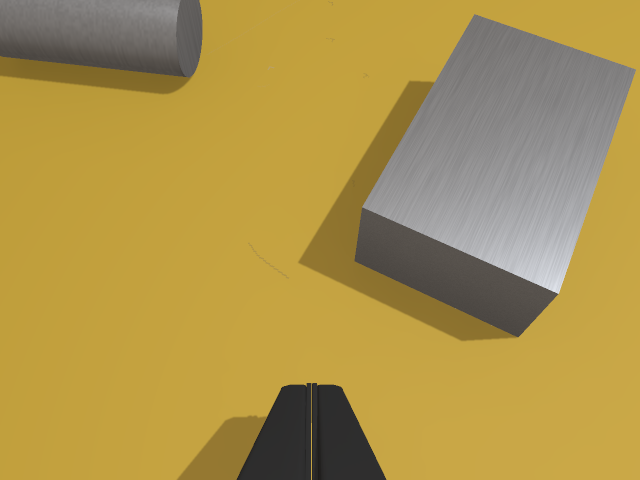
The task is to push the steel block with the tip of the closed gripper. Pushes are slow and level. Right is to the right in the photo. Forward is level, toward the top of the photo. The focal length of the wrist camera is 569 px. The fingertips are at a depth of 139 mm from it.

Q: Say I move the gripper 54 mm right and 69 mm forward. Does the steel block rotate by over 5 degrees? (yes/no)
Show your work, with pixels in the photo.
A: The push goes from [311, 394] to [489, 167].
In the photo, it goes mostly up.
The center of mass is at [495, 165]. Projected to the push's height, it's at [503, 146].
The push's line passes through the center of mass.
Pushing up, through the center of mass, slides it with almost no turn.
Answer: no
